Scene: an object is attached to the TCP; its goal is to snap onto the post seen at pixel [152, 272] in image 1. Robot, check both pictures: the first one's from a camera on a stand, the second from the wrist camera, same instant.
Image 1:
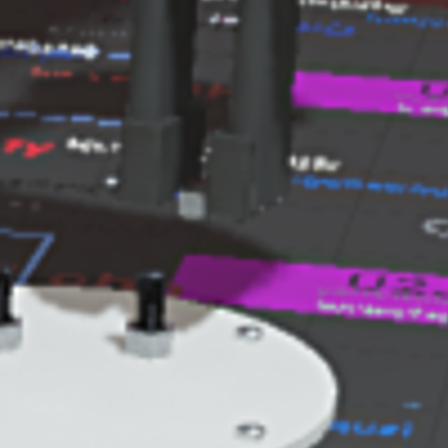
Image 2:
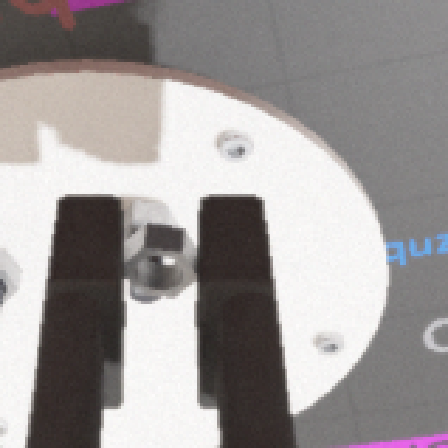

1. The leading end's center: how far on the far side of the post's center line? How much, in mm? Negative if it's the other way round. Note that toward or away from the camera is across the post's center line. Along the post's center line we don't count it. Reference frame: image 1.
+16.4
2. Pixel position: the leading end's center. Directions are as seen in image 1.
[203, 211]
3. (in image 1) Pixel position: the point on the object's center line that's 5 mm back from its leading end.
[202, 187]
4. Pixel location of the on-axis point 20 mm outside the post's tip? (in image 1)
[156, 175]
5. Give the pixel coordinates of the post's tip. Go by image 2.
[146, 293]
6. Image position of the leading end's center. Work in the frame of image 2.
[162, 247]
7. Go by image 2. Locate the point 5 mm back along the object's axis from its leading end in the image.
[159, 273]
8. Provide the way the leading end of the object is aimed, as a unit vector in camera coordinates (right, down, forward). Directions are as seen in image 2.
[0.08, -0.65, 0.75]
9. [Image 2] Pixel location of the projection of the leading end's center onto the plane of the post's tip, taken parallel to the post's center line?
[162, 209]
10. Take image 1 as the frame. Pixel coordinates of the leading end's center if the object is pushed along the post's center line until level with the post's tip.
[201, 247]
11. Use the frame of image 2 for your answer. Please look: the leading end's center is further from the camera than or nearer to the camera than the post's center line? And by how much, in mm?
Nearer, 18.9 mm
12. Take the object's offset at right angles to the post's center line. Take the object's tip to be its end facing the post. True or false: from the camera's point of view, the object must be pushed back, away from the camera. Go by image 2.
True
